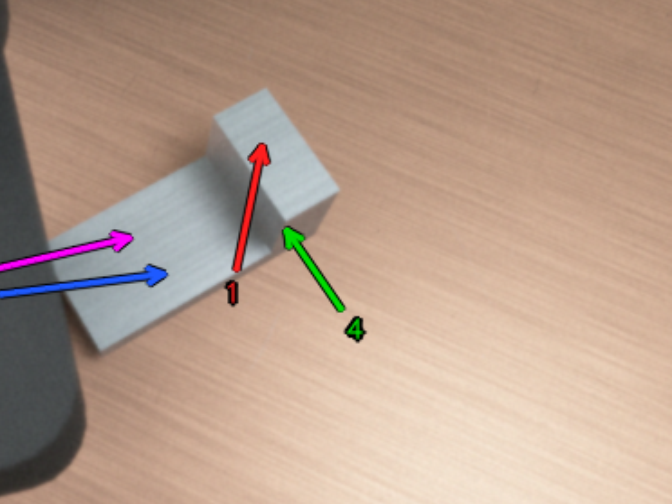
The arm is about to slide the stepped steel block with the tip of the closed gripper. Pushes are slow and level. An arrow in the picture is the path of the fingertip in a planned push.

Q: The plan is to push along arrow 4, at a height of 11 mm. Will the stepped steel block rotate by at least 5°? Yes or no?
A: Yes
